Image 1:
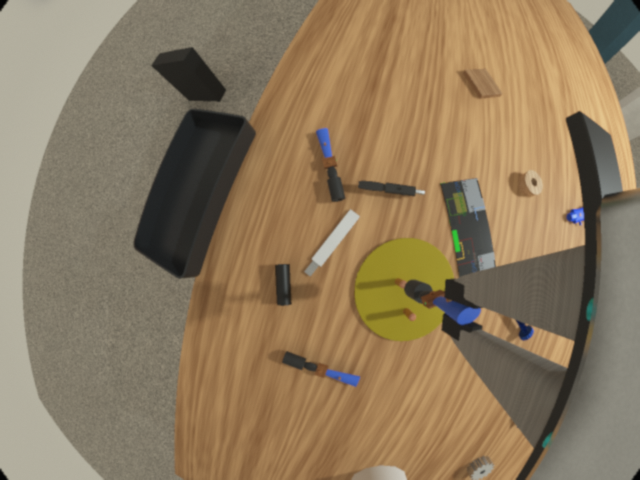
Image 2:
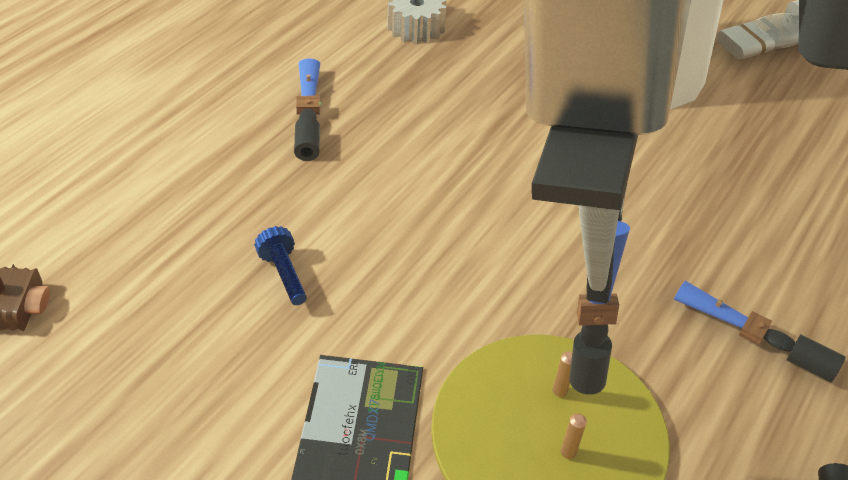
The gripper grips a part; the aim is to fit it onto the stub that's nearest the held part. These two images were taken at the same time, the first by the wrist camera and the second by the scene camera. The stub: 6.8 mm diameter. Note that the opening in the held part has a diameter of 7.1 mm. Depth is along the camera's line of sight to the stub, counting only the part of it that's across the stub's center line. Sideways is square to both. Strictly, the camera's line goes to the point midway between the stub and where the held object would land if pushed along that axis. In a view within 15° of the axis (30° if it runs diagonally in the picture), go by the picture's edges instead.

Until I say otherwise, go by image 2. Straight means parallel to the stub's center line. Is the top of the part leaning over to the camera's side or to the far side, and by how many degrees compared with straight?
To the far side, 1.7 degrees.
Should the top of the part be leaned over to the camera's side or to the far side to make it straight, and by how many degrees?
To the camera's side, 1.7 degrees.
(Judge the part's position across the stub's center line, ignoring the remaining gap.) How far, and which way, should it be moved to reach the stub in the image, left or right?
1.2 mm right
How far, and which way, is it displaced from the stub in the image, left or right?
1.2 mm left
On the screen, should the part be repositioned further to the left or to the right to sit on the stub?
It should be repositioned further to the right.
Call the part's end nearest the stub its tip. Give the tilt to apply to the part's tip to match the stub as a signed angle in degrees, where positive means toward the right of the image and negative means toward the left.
-5.5°
